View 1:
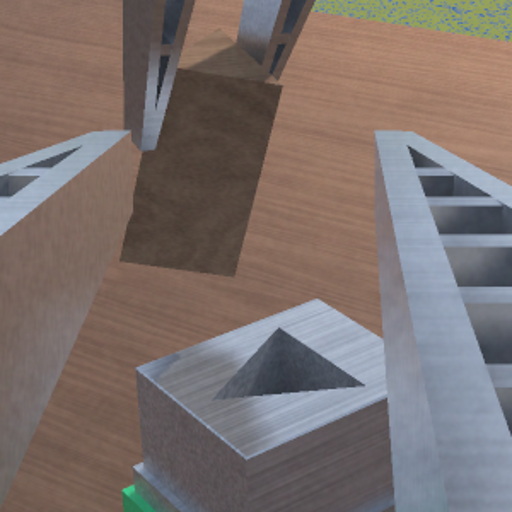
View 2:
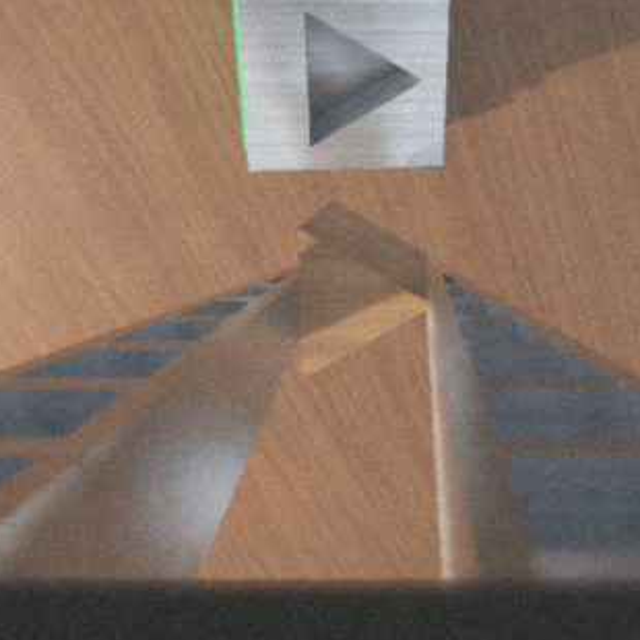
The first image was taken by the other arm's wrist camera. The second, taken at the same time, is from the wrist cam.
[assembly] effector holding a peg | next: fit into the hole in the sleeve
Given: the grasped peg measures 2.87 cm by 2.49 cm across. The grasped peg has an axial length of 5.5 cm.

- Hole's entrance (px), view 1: (285, 369)
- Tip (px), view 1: (177, 250)
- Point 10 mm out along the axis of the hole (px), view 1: (283, 331)
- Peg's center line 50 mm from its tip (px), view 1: (217, 77)
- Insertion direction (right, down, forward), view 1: [0.03, 0.95, 0.31]
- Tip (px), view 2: (364, 253)
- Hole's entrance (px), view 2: (346, 81)
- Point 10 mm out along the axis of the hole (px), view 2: (348, 89)
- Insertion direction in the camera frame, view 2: [-0.14, -0.39, 0.91]
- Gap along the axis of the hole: 16.1 mm
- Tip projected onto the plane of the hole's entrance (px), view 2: (360, 229)
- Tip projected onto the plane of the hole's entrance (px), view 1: (181, 307)
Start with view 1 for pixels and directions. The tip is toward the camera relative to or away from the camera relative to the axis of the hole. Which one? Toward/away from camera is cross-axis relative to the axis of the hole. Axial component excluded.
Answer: Away
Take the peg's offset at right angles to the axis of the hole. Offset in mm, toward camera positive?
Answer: -34.6 mm
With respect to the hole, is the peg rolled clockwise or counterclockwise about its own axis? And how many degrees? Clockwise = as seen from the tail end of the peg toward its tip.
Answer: 0°
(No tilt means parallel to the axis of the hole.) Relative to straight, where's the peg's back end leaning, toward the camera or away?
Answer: It's leaning toward the camera.
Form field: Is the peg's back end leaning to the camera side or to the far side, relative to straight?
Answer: The back end leans 9° to the camera side.
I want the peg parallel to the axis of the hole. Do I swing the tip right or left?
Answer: Right
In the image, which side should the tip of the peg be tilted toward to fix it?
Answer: Right
